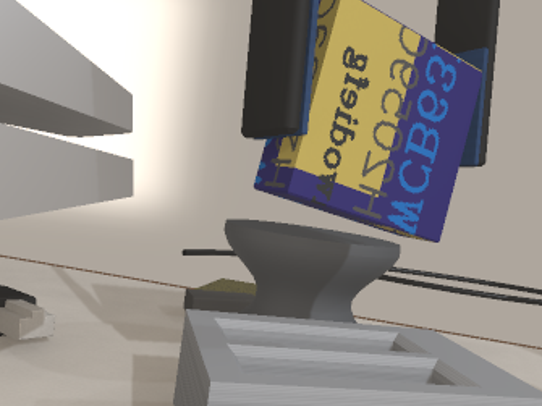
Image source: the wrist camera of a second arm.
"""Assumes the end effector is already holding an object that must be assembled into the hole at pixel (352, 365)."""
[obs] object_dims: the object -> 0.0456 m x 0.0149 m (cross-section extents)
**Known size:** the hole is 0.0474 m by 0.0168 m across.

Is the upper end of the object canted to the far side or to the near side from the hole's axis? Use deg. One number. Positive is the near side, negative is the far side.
-6
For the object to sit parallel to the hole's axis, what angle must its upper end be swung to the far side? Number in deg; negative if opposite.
-6
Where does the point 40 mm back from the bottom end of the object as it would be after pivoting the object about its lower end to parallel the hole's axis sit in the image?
[376, 46]
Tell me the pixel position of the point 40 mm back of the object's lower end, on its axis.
[394, 55]
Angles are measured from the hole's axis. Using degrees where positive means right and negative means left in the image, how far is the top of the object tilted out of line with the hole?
6°
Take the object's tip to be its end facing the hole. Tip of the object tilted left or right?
Left
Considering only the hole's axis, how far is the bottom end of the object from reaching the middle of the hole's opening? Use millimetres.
31 mm
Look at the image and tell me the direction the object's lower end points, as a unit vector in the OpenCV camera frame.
[-0.26, 0.96, -0.05]
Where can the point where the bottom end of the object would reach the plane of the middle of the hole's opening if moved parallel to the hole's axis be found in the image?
[331, 346]
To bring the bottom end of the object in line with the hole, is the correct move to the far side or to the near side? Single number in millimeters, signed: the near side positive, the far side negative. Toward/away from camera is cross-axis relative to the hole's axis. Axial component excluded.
+14
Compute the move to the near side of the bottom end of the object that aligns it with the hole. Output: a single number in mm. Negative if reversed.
+14
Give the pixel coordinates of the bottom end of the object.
[350, 217]
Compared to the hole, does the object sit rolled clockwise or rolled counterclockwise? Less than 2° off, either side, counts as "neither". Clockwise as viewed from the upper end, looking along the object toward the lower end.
counterclockwise
